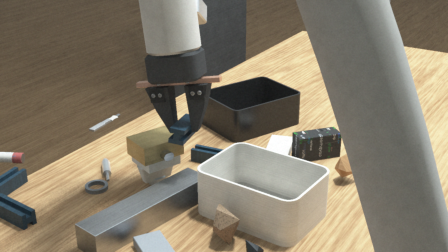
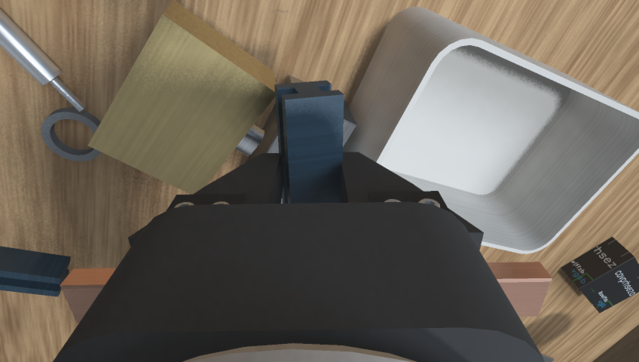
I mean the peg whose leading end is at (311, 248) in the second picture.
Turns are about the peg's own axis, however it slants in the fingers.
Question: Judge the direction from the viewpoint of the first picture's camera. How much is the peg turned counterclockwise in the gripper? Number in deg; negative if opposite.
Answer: -15
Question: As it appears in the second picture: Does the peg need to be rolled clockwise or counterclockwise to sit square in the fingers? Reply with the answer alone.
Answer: Clockwise
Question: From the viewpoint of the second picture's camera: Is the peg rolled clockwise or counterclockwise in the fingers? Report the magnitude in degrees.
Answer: Counterclockwise, 15 deg
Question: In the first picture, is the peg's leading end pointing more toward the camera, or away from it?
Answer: Toward
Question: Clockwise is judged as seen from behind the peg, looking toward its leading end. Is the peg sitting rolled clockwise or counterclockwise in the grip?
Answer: Counterclockwise
